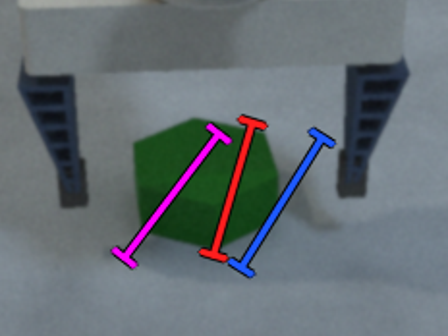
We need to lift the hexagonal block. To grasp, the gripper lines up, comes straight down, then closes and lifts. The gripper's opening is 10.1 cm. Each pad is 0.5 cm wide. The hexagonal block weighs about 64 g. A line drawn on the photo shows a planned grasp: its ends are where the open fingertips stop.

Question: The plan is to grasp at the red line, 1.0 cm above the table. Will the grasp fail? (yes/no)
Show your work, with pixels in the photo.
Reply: Open fingertips: [213, 255] and [252, 122]
Way in: clear.
The fingers overlap it by 1.4 cm from their tips.
Width at the pads: 5.9 cm
Once gripped, the pads press on it about 5° from head-on.
Weight: about 64 g
Center of mass: [204, 181], 1.3 cm horizontally from the middle of where it's gripped
The pads can hold that.
Answer: no
